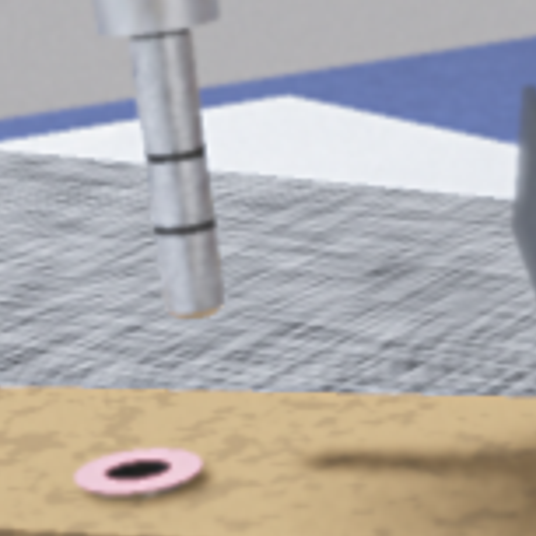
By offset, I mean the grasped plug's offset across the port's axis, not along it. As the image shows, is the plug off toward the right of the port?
Yes
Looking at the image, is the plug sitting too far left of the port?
No
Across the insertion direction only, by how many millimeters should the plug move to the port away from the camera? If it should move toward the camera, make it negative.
-5 mm
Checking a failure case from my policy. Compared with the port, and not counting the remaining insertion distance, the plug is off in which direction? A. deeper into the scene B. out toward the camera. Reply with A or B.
A
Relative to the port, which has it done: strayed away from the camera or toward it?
away
